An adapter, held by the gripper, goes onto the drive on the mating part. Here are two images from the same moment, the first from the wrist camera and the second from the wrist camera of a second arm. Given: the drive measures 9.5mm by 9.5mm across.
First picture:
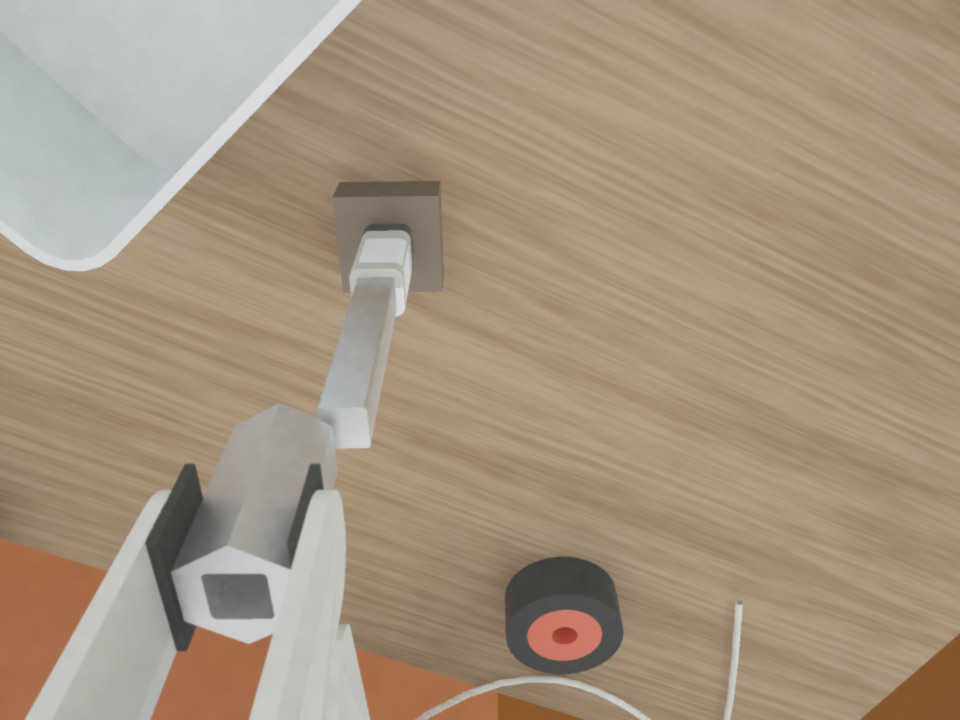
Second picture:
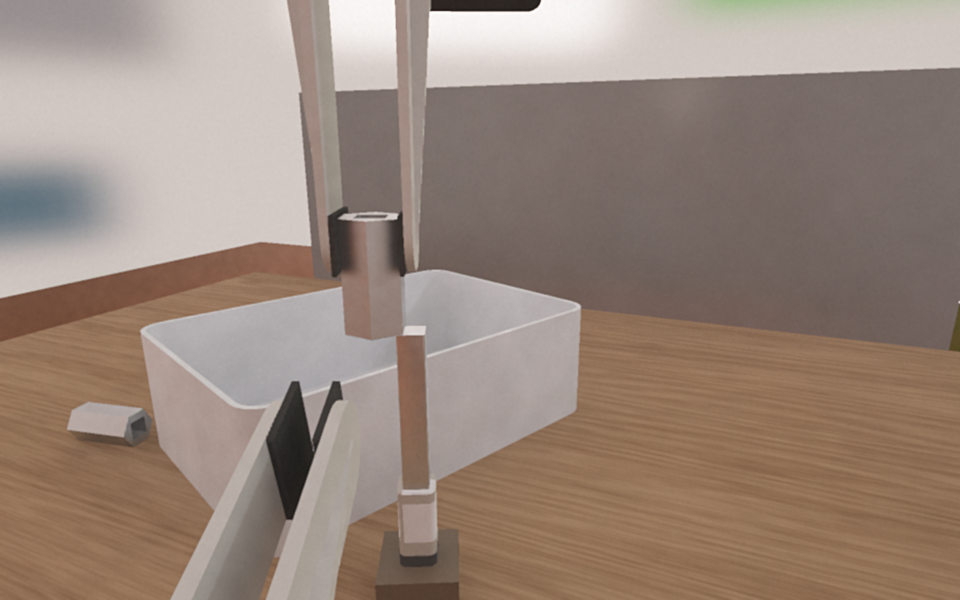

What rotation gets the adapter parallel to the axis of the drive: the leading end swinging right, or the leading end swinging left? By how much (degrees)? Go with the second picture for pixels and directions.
0°
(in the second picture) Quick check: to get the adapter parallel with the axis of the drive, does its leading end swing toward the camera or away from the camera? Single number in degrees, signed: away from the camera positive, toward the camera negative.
0
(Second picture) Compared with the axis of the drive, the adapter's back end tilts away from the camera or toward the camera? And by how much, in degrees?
0°
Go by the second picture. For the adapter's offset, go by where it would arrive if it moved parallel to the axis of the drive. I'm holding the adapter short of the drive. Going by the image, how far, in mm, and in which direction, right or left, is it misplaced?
11.3 mm, left
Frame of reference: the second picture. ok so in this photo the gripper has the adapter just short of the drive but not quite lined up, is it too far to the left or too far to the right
too far to the left
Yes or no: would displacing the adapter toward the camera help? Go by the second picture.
No
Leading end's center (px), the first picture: x=287, y=447
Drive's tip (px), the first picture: x=343, y=428
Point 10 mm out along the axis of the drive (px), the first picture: x=335, y=460
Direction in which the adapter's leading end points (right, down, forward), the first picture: [-0.01, -0.52, 0.86]
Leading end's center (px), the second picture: x=376, y=330
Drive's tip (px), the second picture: x=411, y=330
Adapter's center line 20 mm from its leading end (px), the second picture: x=373, y=270
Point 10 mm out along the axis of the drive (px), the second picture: x=409, y=301
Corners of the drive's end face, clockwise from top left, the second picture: x=398, y=326, x=425, y=325, x=424, y=334, x=395, y=335
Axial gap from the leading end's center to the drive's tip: 1.5 mm
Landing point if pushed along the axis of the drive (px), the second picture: x=376, y=334
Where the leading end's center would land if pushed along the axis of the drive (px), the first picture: x=288, y=443
